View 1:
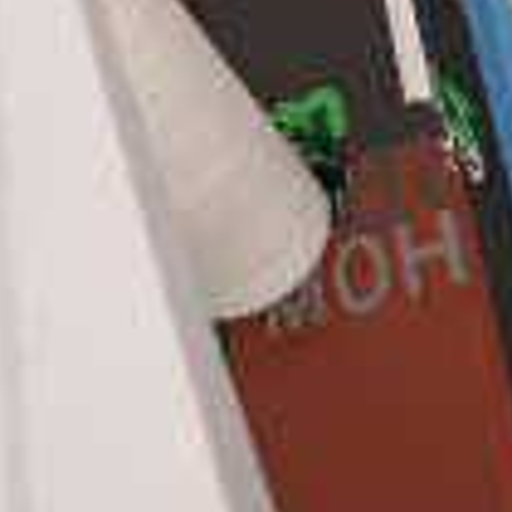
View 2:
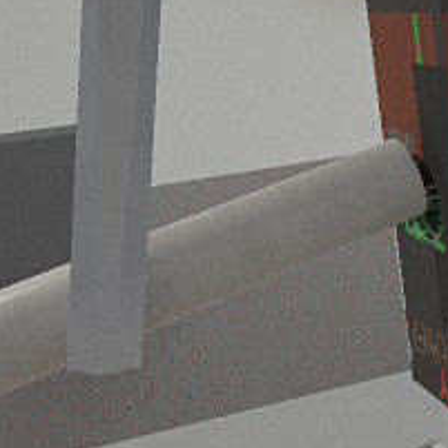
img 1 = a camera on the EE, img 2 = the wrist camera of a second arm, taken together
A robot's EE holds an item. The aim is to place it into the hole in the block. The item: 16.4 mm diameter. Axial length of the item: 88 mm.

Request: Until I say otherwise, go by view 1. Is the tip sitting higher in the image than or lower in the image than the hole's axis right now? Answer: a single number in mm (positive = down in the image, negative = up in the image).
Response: 3
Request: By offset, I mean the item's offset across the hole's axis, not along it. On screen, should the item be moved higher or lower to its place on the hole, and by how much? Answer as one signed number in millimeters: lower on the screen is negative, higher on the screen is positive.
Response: +3 mm
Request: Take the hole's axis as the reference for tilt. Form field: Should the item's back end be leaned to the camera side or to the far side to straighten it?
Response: The back end should be leaned 8° to the camera side.
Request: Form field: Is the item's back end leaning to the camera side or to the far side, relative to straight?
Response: The back end leans 8° to the far side.
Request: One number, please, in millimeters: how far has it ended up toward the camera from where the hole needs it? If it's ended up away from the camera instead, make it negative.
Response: +5 mm
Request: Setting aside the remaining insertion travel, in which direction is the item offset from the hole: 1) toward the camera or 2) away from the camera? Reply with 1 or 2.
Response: 1
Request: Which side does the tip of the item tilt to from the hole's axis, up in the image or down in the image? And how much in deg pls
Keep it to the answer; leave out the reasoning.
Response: down, 9 deg
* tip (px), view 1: (246, 240)
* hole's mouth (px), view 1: (252, 198)
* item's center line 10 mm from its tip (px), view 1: (185, 164)
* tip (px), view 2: (408, 176)
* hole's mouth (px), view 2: (420, 200)
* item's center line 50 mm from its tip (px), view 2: (153, 279)
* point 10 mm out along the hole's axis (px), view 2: (373, 211)
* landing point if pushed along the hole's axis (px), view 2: (417, 174)
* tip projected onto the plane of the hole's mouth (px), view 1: (258, 251)
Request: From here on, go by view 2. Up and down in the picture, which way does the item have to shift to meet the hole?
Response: Down
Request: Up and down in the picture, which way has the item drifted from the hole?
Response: Up
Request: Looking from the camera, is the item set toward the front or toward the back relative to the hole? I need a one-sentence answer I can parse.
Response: It is set toward the front.
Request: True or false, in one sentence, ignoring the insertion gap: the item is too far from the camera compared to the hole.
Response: False, it is not too far from the camera.
